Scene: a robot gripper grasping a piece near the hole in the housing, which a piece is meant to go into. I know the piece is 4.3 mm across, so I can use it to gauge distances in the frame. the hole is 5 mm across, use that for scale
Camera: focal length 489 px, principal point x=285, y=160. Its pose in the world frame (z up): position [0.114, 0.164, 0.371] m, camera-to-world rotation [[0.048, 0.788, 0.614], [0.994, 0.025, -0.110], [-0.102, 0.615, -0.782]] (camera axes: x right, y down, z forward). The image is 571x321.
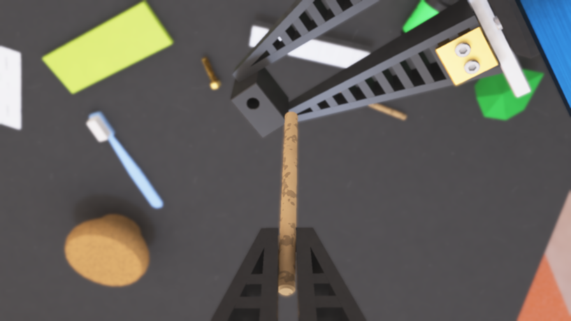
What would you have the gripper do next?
Tilt the piece's back end 11° nearer to the camera, pivoting on its leading end. Shift the piece 1.44 cm to the left and 1.11 cm further from the camera. Then slide it straight in.
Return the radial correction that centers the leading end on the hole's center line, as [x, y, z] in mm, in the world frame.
[9.1, -15.6, 2.4]
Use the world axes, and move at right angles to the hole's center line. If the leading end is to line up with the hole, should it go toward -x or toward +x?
+x
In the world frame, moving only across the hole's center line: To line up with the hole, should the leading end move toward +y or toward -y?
-y
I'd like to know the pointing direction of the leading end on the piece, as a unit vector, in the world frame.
[-0.09, -0.07, -0.99]
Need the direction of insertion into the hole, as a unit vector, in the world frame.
[0.09, -0.10, -0.99]
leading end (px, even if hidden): x=291, y=115
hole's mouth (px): x=253, y=103
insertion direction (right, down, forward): [0.01, -0.54, 0.84]
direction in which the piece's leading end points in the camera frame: [0.03, -0.68, 0.73]
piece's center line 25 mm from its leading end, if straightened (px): x=291, y=154
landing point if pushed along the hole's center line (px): x=291, y=80
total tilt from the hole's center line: 11°
